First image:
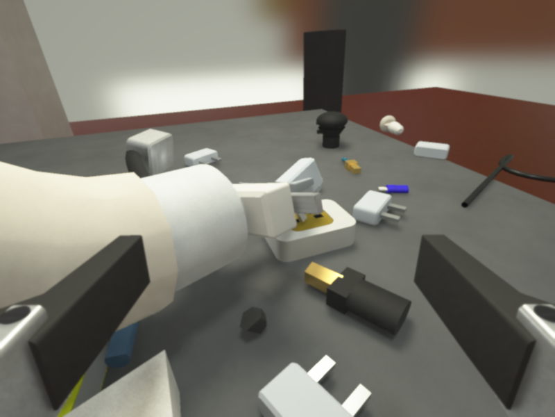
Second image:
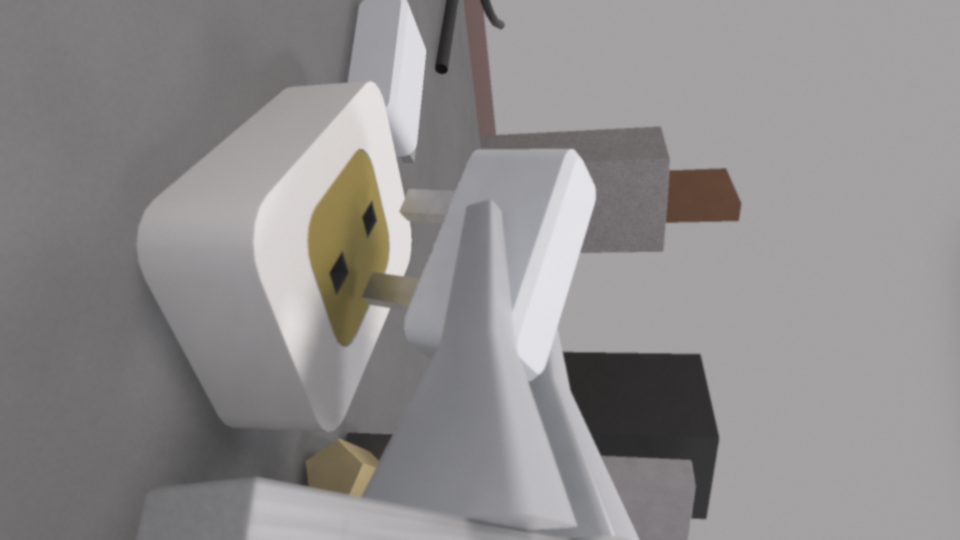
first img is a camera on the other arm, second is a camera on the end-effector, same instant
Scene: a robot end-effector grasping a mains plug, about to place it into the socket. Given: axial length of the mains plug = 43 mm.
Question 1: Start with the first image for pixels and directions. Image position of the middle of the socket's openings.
(307, 218)
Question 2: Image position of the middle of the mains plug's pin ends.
(310, 212)
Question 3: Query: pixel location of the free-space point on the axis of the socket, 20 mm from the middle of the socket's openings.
(307, 198)
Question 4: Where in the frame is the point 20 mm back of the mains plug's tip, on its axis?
(302, 193)
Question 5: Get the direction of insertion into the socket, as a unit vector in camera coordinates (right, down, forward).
[0.03, 0.87, 0.49]
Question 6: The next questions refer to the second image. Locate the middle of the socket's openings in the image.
(355, 244)
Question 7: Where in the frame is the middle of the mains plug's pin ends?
(389, 245)
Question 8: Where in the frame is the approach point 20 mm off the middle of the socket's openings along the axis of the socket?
(441, 242)
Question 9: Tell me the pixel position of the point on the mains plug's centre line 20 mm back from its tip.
(462, 252)
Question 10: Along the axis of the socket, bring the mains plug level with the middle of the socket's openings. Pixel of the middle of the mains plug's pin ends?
(360, 245)
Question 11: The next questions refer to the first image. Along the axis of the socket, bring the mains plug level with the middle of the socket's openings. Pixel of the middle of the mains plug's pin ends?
(310, 219)
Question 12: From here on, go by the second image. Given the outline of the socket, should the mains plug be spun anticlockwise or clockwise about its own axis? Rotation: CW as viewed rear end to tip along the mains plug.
clockwise
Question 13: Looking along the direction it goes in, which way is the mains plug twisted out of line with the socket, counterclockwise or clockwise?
It's twisted 27° counterclockwise out of line.
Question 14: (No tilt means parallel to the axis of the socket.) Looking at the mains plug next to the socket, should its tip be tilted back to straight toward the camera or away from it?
Its tip should be tilted back toward the camera.
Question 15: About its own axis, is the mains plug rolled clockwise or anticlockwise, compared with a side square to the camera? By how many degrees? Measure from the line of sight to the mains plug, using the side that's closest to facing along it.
26° clockwise
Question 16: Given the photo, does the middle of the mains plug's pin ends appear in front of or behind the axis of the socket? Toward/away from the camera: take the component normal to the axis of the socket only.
behind
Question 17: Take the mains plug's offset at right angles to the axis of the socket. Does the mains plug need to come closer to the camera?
Yes.
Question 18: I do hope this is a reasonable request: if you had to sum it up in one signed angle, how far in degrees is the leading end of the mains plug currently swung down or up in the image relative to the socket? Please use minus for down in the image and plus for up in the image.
+5°
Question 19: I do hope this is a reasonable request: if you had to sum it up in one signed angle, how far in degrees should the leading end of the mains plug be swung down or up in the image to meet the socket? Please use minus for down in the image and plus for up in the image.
-5°
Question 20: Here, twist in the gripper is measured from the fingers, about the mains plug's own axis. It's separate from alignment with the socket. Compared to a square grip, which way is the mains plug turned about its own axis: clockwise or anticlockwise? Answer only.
clockwise
